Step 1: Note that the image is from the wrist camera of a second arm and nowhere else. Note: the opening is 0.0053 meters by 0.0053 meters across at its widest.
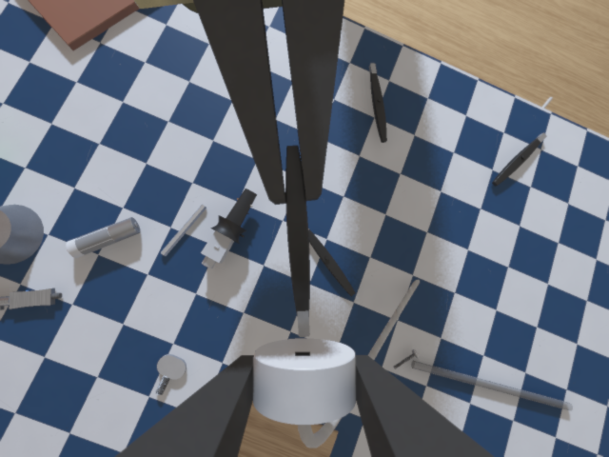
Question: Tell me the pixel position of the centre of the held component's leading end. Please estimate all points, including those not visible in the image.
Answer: [304, 335]
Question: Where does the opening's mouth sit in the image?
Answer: [302, 353]
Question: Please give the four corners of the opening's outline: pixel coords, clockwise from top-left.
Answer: [295, 351], [310, 351], [310, 356], [294, 356]
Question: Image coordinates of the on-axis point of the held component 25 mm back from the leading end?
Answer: [300, 274]
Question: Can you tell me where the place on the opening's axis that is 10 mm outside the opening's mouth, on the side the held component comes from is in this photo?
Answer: [302, 324]
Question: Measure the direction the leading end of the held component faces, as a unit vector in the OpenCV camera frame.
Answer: [0.06, 1.00, 0.00]
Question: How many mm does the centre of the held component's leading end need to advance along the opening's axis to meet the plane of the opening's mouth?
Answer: 2.1 mm
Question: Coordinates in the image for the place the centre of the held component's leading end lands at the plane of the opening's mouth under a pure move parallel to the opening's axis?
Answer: [304, 340]
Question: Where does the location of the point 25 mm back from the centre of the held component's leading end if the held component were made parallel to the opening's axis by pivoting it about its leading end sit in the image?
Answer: [304, 274]
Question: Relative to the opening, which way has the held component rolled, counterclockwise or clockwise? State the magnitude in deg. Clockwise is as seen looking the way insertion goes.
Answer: Can't tell exactly from this view: somewhere between 31 degrees clockwise and 11 degrees counterclockwise. I'd look again from closer, or from another side.
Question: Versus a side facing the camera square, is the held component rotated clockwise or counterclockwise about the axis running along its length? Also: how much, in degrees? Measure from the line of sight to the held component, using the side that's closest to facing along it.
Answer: Unclear from this view: probably between 23 degrees clockwise and 18 degrees counterclockwise. A closer look or another angle would help.
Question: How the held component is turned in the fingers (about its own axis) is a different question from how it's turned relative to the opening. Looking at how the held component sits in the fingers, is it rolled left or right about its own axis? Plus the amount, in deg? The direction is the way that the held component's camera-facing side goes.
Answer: Unclear from this view: probably between 33 degrees left and 8 degrees right. A closer look or another angle would help.
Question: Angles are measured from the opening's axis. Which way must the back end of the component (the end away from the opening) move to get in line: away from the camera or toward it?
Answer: Away from the camera
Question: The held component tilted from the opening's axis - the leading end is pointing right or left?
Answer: Right
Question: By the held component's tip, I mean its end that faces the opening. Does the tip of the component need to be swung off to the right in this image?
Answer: No.
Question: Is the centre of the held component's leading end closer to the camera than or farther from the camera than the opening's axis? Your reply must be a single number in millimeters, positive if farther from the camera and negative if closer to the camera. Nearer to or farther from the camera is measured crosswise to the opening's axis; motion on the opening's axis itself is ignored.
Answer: 18.1
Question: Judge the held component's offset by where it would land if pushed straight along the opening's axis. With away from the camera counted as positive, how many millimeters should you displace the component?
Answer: -18.1 mm
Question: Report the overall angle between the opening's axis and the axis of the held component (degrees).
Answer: 7
